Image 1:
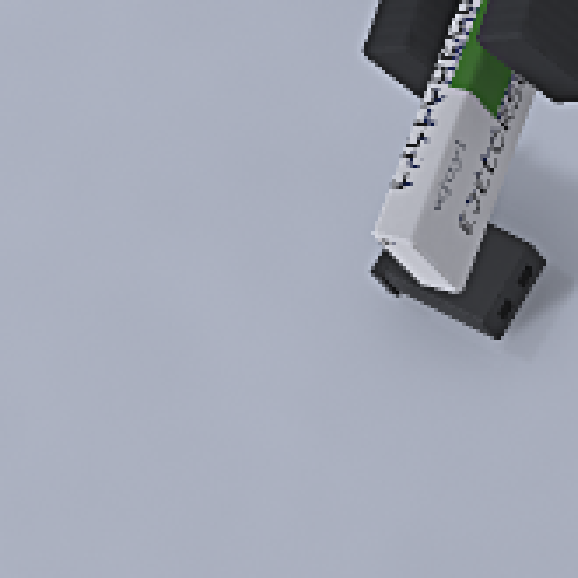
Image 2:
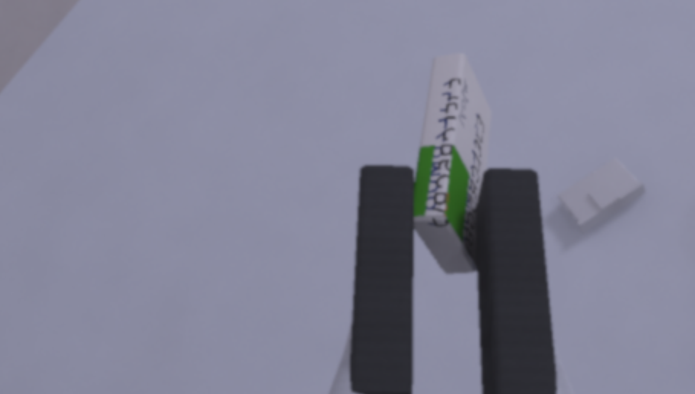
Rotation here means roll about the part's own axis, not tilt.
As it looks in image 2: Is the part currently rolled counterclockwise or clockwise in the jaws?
counterclockwise

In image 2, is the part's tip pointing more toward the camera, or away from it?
away

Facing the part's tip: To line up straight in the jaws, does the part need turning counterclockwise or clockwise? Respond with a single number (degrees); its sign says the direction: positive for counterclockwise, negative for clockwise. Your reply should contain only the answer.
23

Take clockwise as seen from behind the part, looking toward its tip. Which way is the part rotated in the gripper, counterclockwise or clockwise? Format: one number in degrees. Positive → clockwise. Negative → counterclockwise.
-23

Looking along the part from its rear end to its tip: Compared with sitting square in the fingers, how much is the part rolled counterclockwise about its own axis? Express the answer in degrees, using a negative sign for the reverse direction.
23
